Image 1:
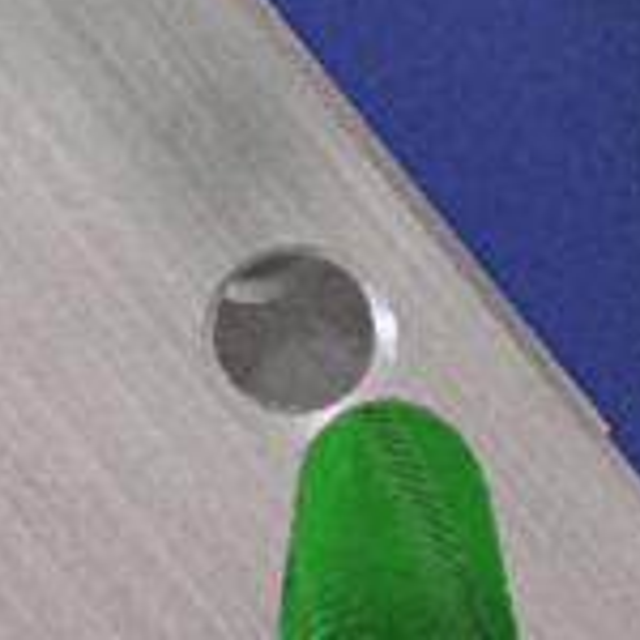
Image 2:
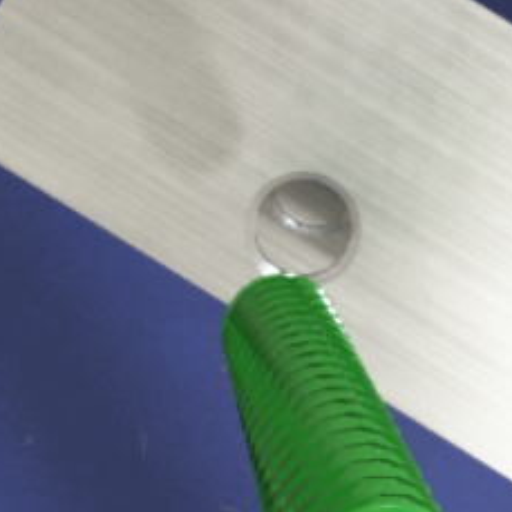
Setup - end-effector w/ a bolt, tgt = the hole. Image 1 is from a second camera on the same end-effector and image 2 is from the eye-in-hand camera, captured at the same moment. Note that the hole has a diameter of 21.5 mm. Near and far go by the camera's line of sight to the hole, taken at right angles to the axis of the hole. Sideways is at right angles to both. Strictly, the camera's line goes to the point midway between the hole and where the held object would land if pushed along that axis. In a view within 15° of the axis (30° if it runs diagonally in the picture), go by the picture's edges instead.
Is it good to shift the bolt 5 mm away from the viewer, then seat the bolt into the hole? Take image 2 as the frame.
No. That move goes the wrong way. Swing the bolt's back end 17° to the left, pivoting on its leading end. Move the bolt 5 mm toward the viewer. Then push it straight in.
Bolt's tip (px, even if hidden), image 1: (393,498)
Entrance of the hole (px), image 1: (297,341)
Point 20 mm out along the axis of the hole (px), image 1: (327,421)
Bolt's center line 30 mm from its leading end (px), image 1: (395,620)
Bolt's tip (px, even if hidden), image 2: (277,324)
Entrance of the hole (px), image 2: (302,230)
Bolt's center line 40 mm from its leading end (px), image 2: (330,467)
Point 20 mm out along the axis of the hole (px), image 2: (294,258)
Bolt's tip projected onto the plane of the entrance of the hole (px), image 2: (297,251)
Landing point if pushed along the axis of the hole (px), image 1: (316,311)
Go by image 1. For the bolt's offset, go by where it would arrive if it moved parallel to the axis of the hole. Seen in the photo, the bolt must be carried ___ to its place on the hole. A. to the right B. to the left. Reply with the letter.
B
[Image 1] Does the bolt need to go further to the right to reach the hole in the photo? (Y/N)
N
